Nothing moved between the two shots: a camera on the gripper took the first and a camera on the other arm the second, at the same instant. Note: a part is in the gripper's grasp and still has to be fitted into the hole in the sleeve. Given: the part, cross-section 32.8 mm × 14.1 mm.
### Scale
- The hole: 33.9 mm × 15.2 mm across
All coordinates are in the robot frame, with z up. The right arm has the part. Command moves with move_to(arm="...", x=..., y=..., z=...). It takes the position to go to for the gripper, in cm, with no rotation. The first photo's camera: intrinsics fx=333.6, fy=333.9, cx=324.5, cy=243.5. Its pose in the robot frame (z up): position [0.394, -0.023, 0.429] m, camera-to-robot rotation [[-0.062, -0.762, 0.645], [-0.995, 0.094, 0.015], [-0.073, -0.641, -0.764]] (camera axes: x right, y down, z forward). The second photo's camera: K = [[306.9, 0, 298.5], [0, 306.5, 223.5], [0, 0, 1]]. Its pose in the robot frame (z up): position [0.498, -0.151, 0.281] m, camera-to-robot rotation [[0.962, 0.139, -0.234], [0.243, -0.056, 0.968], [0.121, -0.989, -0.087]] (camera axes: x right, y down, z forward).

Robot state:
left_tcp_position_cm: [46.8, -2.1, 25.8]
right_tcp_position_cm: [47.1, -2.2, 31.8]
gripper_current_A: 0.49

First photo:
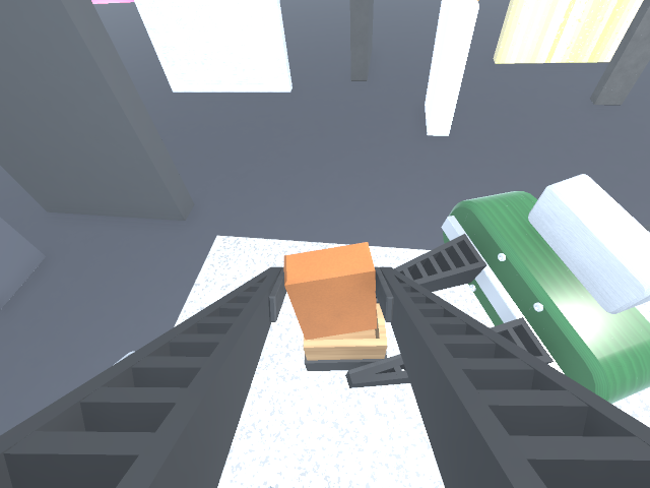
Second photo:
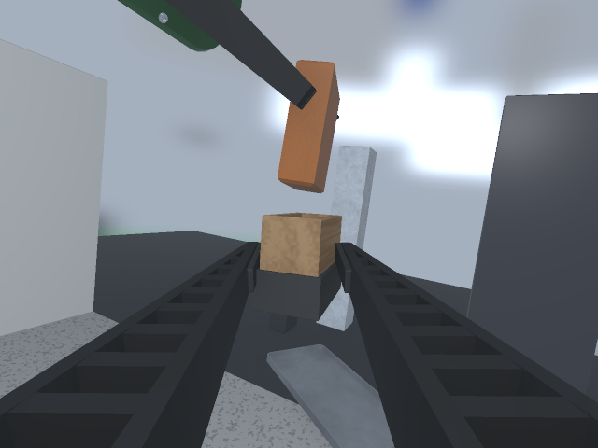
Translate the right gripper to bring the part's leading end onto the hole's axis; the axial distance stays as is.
move_to(arm="right", x=47.4, y=-2.5, z=31.8)
